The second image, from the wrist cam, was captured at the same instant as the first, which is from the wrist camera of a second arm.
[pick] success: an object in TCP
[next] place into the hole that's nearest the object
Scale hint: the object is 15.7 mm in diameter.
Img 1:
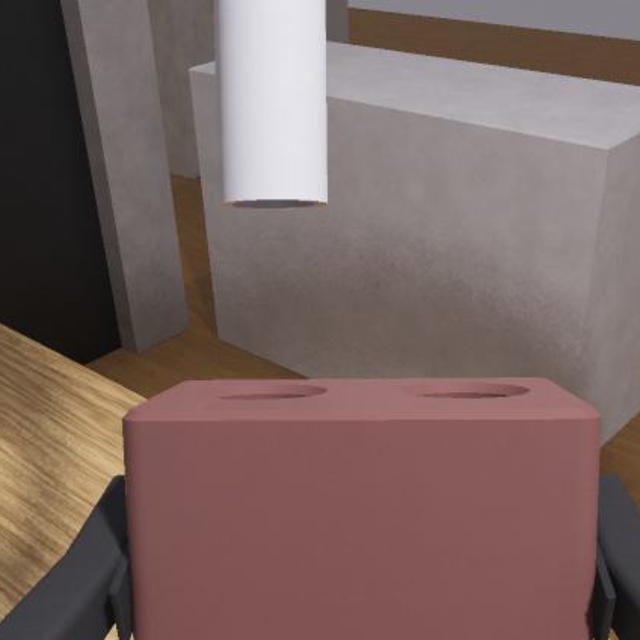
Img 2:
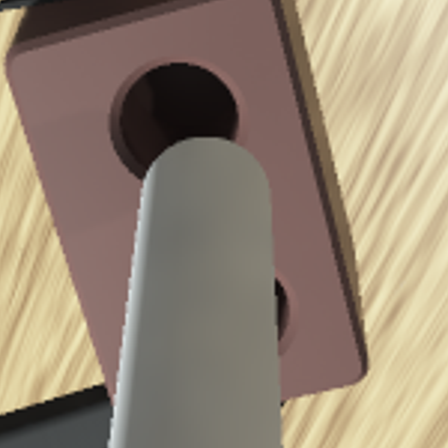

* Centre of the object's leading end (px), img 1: [273, 204]
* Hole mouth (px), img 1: [263, 391]
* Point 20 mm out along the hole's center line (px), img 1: [259, 251]
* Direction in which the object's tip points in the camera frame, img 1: [0.01, 0.99, 0.16]
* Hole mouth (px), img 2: [178, 124]
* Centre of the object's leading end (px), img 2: [205, 199]
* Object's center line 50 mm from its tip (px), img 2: [198, 378]
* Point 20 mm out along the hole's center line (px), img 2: [173, 175]
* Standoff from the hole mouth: 26.8 mm
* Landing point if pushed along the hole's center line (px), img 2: [210, 129]
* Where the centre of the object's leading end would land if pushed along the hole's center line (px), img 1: [277, 388]
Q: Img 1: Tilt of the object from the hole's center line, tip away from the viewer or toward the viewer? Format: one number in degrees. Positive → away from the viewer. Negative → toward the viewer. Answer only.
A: -1
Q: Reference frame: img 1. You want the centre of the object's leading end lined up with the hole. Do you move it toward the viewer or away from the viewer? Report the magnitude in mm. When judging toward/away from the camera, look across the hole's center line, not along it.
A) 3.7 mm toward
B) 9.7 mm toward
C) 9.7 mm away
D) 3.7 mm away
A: A
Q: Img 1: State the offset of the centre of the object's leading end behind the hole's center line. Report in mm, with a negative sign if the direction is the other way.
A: 3.7
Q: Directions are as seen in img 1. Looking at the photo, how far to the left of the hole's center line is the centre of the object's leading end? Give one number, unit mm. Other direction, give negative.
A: -2.2
